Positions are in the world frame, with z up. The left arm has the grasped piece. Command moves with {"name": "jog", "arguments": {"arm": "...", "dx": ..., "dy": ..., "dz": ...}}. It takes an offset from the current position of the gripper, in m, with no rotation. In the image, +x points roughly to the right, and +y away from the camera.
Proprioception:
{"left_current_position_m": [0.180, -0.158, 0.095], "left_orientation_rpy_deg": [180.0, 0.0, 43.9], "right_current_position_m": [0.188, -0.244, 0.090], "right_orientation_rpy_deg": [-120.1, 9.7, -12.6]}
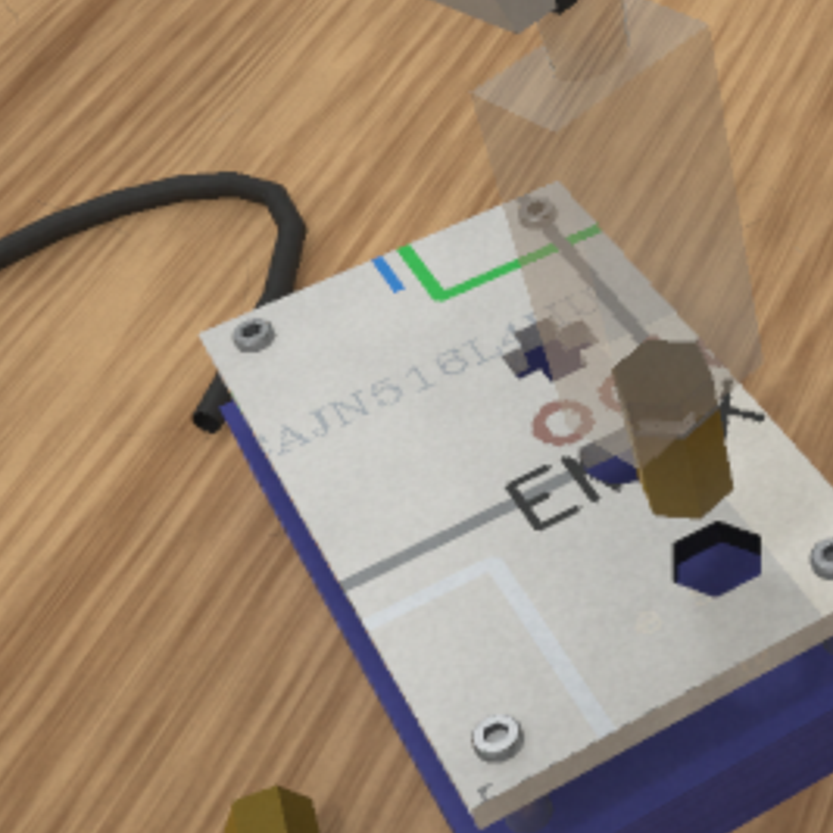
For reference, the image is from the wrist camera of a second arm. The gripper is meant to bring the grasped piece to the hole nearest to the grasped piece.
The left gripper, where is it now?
[0.180, -0.158, 0.095]
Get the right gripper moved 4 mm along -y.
{"name": "jog", "arguments": {"arm": "right", "dx": 0.000, "dy": -0.004, "dz": 0.000}}
